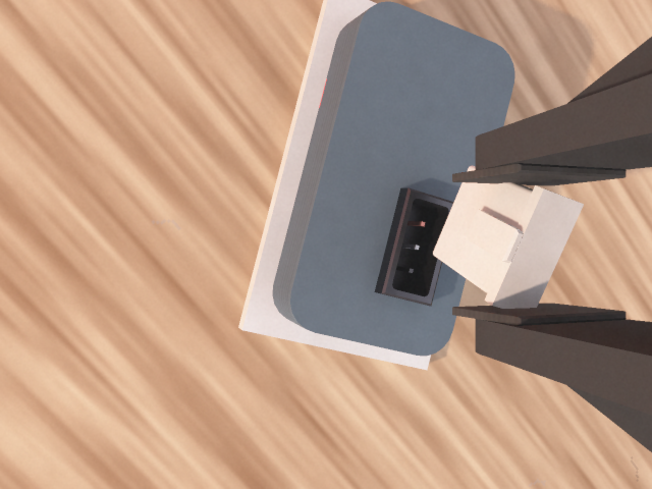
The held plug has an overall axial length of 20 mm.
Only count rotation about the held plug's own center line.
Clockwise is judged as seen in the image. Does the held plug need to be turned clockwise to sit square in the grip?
No
